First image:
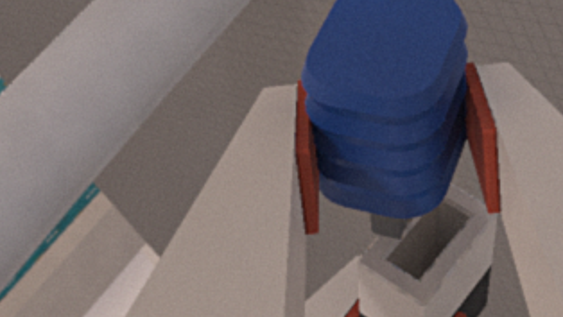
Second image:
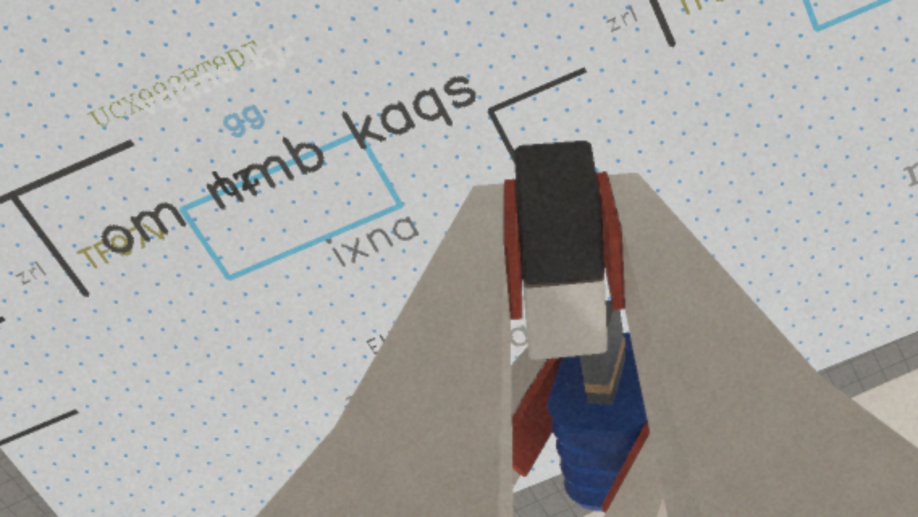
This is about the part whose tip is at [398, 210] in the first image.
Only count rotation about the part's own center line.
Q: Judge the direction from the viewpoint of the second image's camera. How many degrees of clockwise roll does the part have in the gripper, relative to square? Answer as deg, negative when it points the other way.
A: -23
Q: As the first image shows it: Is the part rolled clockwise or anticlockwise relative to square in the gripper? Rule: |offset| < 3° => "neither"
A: Clockwise
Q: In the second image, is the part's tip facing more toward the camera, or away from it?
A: Toward
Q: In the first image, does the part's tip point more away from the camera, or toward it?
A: Away
